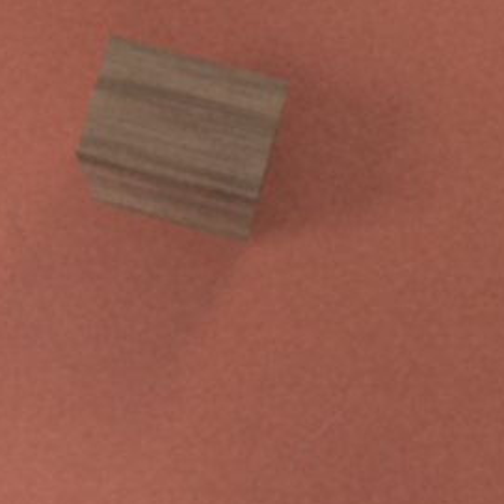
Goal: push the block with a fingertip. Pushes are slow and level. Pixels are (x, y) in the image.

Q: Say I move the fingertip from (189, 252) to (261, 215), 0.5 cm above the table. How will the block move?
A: It slides, and turns counterclockwise by about 25° (seen from above).
